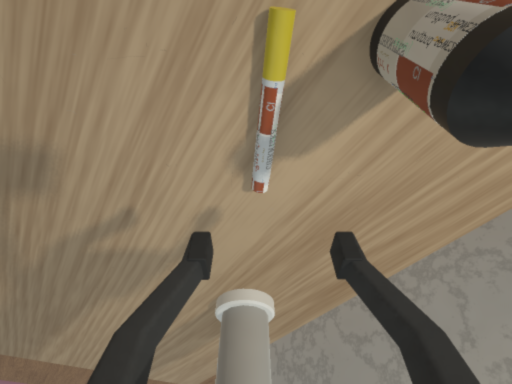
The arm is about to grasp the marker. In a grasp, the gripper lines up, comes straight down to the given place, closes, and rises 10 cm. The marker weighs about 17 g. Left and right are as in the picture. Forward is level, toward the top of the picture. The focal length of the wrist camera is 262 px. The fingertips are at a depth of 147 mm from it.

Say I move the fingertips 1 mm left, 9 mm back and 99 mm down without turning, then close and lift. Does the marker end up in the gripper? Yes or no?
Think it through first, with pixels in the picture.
Open fingertips: (225, 158) and (302, 158)
Their height above the table: 7 mm
Way in: clear.
The fingers overlap it by 9 mm from their tips.
Width at the pads: 16 mm
Once gripped, the pads press on it head-on.
Weight: about 17 g
Center of mass: (268, 117), 39 mm horizontally from the middle of where it's gripped
The pads can hold that.
Answer: Yes
